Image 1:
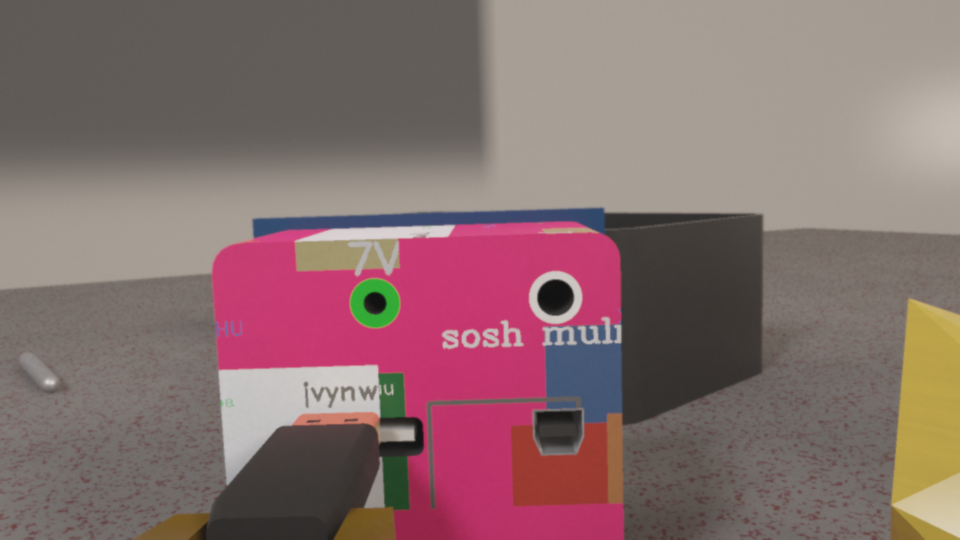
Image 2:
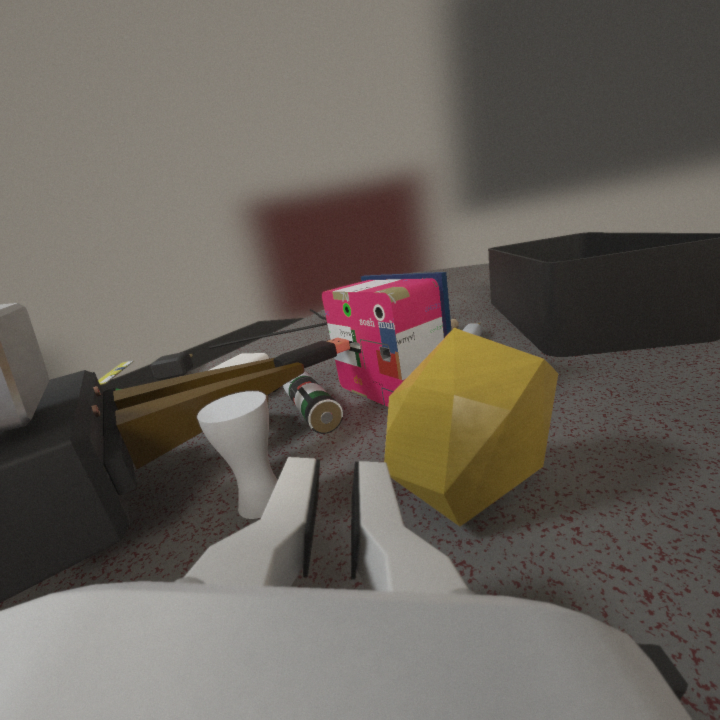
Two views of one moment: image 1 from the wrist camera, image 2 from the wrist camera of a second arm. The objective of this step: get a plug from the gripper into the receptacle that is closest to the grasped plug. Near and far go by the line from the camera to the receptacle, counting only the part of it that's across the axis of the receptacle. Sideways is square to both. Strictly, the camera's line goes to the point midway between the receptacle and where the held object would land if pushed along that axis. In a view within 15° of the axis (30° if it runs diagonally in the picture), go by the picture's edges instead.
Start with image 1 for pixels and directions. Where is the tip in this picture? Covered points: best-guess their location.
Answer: (339, 430)

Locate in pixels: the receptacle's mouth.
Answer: (381, 437)

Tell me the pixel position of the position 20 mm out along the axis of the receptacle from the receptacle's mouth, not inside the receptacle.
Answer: (365, 477)

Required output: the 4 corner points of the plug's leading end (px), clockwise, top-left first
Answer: (296, 413), (379, 411), (380, 447), (299, 449)

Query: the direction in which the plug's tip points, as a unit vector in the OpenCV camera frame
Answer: [0.01, -0.11, 0.99]

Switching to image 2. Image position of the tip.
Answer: (343, 343)

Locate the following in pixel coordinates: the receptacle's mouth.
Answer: (353, 346)

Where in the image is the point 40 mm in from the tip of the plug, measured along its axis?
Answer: (288, 362)

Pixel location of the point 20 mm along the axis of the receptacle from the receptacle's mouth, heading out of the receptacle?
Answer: (327, 356)

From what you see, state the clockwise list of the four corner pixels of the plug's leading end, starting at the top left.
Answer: (336, 337), (348, 339), (350, 349), (338, 346)

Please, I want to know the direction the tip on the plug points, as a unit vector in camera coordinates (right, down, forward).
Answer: [0.80, -0.32, 0.51]

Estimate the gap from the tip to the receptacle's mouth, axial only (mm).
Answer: 3 mm

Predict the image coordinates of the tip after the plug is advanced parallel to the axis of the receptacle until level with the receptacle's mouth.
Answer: (347, 341)

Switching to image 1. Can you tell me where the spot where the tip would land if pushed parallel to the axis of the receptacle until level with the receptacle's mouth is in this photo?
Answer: (341, 425)

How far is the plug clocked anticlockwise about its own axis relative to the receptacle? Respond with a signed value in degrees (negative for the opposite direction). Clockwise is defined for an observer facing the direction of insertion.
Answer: 0

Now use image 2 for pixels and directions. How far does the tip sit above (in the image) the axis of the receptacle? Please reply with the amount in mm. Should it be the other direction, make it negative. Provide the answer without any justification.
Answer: 5

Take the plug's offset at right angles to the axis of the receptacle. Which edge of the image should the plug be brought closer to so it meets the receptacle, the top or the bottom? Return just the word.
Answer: bottom
